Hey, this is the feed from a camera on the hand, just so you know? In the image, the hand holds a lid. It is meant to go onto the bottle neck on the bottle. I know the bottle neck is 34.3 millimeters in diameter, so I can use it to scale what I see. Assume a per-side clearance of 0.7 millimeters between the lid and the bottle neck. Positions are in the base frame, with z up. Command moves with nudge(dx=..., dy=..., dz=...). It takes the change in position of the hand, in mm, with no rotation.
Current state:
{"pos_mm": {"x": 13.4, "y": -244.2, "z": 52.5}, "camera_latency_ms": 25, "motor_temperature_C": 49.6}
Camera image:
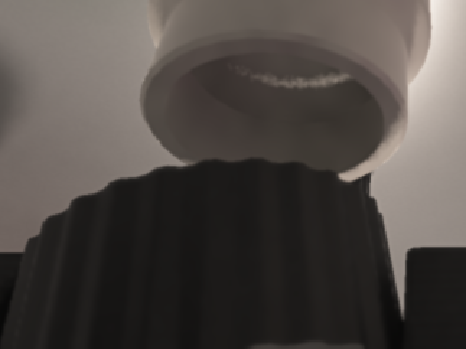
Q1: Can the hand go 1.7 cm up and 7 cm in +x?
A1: nudge(dx=70.0, dy=0.0, dz=17.0)

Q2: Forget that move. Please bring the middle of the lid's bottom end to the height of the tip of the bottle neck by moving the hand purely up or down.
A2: nudge(dx=0.0, dy=0.0, dz=-14.4)
